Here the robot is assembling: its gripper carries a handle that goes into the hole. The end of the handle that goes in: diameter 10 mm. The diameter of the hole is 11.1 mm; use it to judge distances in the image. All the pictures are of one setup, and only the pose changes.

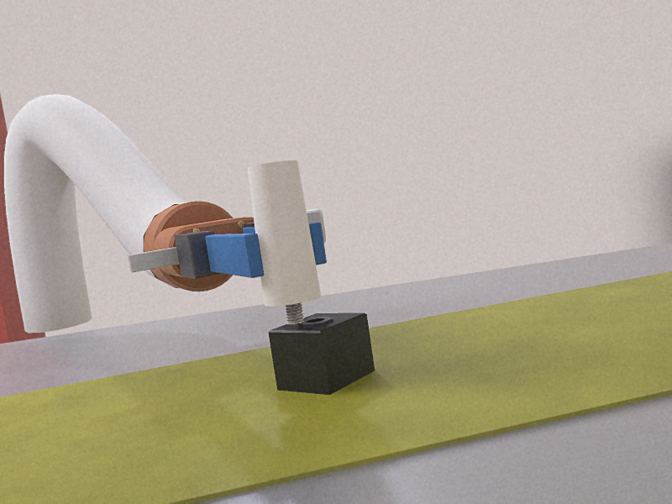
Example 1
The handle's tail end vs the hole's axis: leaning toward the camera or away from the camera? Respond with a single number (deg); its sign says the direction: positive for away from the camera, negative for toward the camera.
0.9

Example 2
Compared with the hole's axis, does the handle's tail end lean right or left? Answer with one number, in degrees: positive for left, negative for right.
-0.3

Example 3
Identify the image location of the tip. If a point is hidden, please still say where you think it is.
(296, 322)

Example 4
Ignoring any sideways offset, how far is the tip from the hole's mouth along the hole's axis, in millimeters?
0.7 mm

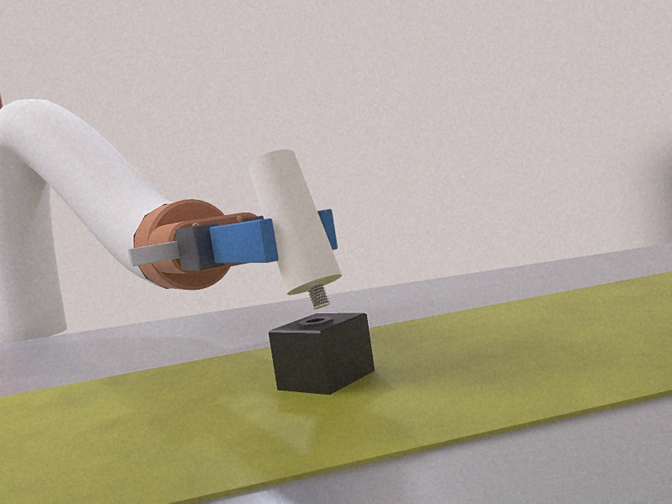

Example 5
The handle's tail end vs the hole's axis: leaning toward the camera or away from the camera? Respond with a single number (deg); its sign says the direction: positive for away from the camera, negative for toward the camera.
15.8

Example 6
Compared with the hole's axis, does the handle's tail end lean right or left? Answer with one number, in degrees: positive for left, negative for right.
10.4

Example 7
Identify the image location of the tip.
(322, 306)

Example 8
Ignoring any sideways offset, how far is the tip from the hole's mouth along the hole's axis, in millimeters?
8.6 mm

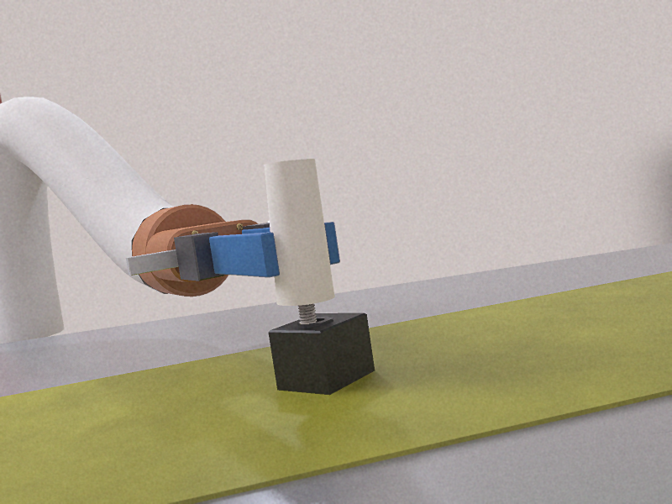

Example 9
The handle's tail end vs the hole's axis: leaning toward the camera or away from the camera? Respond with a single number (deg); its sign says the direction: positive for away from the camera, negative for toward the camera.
-0.4

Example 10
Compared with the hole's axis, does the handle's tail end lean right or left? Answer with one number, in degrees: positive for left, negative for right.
-2.0

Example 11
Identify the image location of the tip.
(308, 322)

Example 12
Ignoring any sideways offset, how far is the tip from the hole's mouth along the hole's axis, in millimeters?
0.3 mm

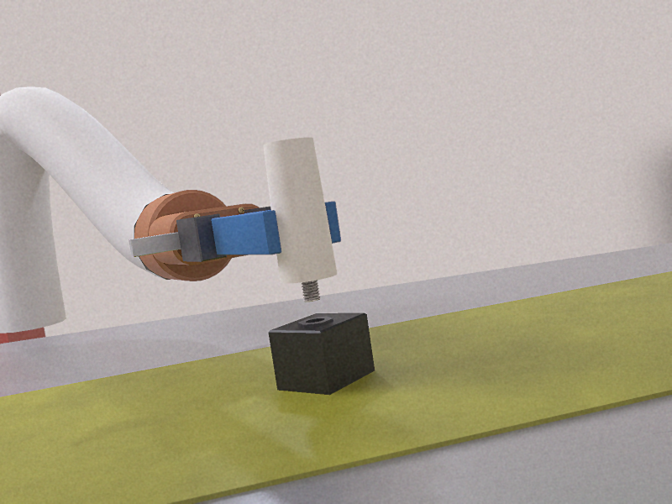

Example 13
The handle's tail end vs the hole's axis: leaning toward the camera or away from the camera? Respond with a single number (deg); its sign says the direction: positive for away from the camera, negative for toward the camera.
0.0

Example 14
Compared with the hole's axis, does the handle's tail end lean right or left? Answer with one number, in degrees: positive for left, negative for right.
0.0

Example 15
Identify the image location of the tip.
(312, 300)

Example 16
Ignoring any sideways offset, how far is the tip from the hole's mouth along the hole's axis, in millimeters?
11.7 mm

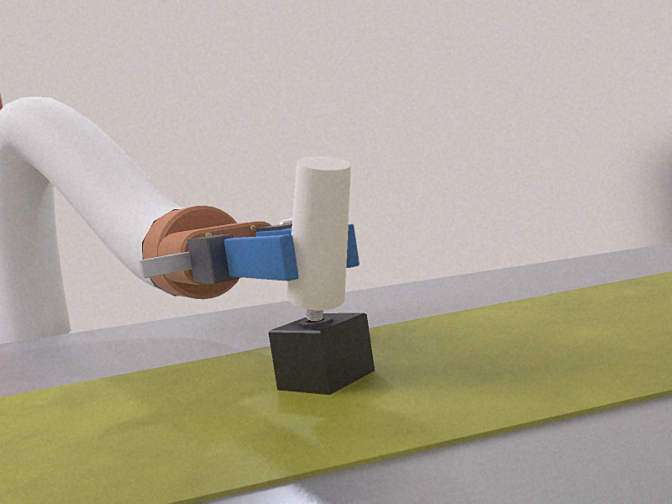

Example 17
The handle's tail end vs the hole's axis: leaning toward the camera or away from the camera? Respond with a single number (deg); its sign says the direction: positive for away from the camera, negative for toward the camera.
-18.2

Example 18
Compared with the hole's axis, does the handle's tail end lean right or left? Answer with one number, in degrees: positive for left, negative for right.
-10.7

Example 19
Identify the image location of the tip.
(314, 317)

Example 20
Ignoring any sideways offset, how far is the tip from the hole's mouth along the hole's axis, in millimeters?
1.8 mm

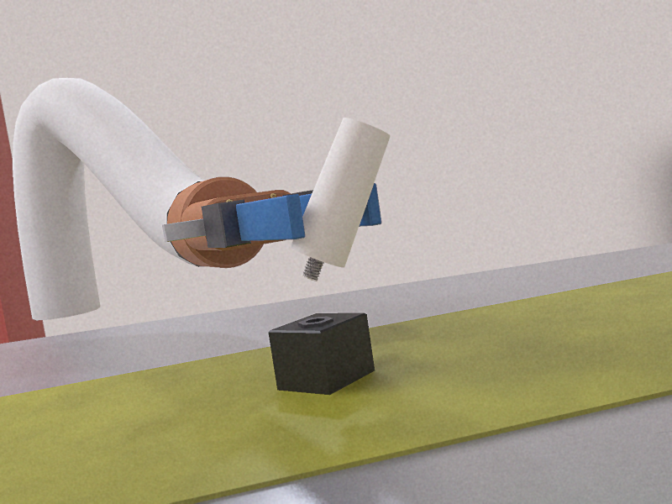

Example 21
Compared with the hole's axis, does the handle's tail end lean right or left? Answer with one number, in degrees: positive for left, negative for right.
-29.1

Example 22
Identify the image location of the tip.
(309, 278)

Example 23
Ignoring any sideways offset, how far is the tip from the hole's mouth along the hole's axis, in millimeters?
24.5 mm

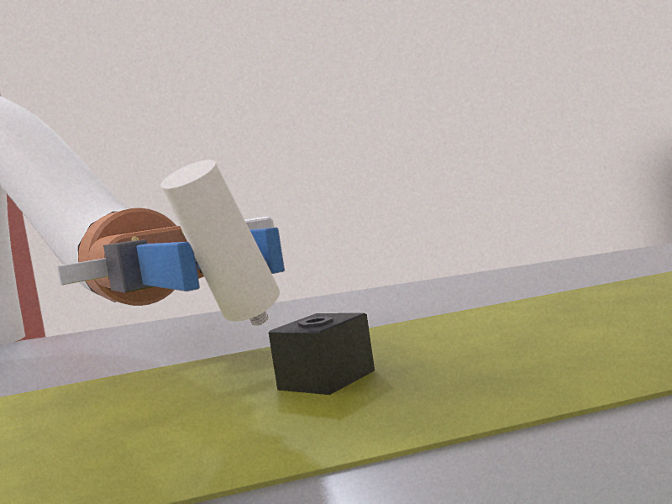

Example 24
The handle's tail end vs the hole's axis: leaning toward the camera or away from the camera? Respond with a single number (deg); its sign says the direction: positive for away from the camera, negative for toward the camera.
-22.3

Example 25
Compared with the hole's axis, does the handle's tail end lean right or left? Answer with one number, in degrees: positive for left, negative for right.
13.7

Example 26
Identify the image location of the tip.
(260, 320)

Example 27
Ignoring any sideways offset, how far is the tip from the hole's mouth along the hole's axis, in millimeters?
7.7 mm

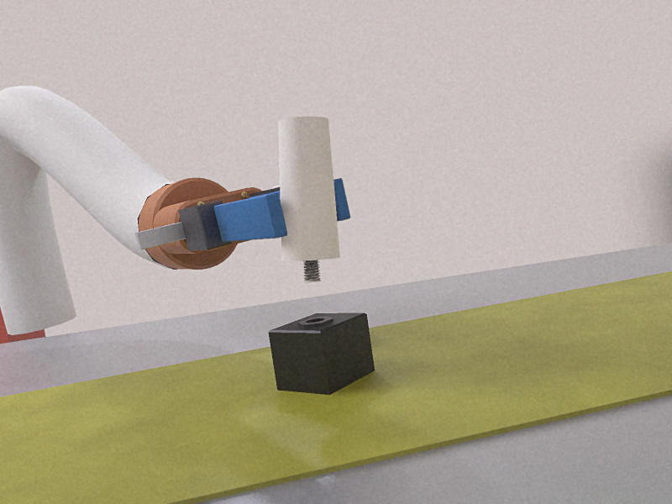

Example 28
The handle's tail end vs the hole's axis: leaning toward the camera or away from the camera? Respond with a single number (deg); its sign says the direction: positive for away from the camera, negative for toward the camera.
2.2

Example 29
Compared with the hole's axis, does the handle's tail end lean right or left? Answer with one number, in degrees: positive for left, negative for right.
-5.4

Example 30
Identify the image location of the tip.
(312, 281)

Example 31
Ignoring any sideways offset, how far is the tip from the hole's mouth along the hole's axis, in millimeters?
22.5 mm
